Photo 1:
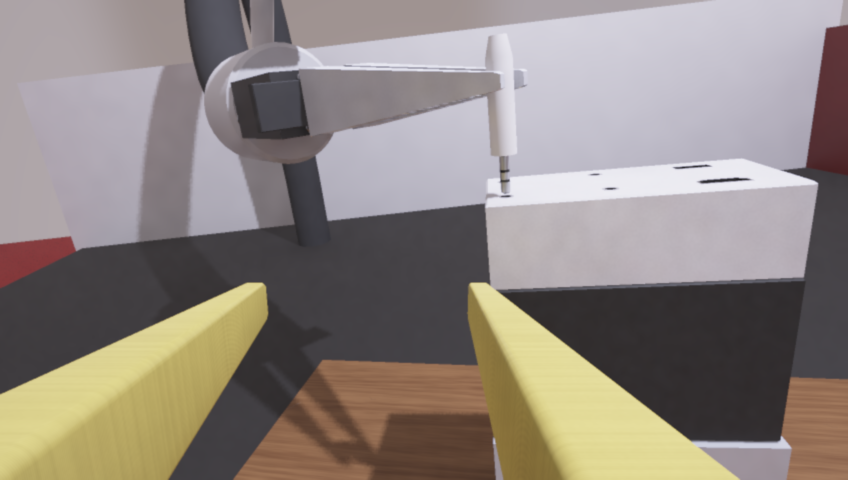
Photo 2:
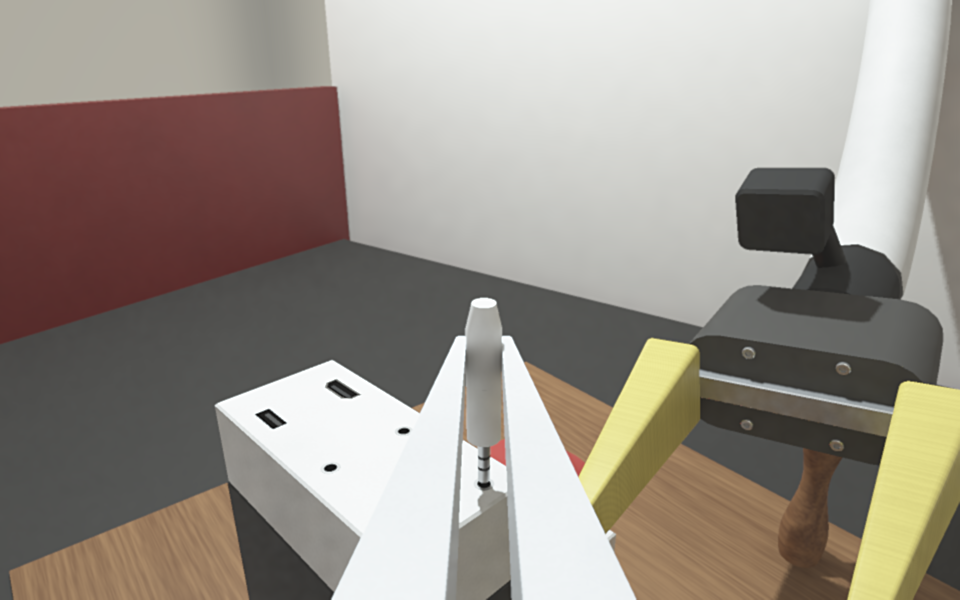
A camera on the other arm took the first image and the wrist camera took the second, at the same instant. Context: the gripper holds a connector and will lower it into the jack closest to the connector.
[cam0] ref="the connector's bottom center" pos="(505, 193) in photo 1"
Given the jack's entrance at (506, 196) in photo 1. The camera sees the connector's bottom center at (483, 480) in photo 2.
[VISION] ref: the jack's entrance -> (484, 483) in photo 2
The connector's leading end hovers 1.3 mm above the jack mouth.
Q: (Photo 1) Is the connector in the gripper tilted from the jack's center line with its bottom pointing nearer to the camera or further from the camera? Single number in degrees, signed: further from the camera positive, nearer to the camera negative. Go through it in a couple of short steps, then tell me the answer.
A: If it were straight, the connector would be seen about 77° from end-on
It's seen about 77° from end-on
Its rear end leans 77 - 77 = 0°
Answer: 0
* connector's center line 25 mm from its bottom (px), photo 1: (502, 122)
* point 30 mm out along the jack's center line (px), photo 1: (501, 110)
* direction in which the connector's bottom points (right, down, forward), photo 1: [0.11, 0.94, 0.31]
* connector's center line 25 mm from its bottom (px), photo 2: (483, 401)
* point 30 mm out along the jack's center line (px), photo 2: (483, 388)
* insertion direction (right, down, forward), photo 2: [0.00, 0.93, 0.37]
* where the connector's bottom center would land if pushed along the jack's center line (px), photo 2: (483, 483)
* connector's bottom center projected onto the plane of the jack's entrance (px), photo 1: (506, 196)
